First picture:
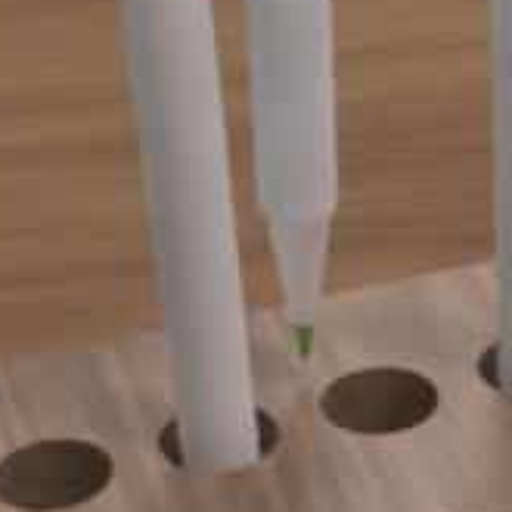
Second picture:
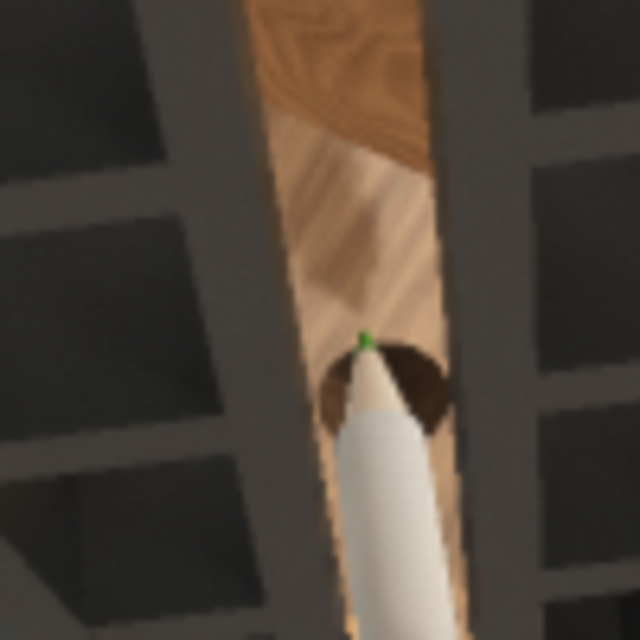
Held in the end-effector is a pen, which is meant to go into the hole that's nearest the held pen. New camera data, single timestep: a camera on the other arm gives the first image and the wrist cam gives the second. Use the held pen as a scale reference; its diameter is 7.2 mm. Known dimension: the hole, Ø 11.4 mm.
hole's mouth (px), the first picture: (379, 400)
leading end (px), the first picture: (305, 357)
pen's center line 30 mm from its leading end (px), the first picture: (290, 64)
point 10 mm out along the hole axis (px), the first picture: (373, 309)
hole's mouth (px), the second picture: (383, 399)
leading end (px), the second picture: (363, 333)
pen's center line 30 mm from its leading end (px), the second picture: (394, 550)
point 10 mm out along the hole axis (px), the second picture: (391, 464)
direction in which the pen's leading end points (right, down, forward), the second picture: [-0.06, -0.66, 0.75]
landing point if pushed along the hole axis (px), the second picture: (361, 318)
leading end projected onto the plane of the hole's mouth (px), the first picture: (307, 378)

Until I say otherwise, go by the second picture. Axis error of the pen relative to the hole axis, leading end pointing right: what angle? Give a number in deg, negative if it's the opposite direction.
-1

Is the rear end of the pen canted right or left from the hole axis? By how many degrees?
right, 1°

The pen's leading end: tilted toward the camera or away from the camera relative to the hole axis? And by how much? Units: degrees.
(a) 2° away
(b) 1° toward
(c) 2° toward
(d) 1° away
c

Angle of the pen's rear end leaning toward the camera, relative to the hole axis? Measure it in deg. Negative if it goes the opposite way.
-2

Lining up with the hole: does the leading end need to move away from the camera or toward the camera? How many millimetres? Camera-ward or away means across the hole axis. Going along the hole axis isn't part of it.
away, 8 mm

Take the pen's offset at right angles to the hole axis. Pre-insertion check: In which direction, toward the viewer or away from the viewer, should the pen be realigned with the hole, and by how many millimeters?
Away from the viewer, 8 mm

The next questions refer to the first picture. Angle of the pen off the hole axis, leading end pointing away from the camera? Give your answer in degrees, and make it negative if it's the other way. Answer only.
1

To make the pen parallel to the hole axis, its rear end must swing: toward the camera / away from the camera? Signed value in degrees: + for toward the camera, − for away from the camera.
-1

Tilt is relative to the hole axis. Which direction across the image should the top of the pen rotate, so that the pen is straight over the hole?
Left

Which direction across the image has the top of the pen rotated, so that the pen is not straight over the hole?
Right
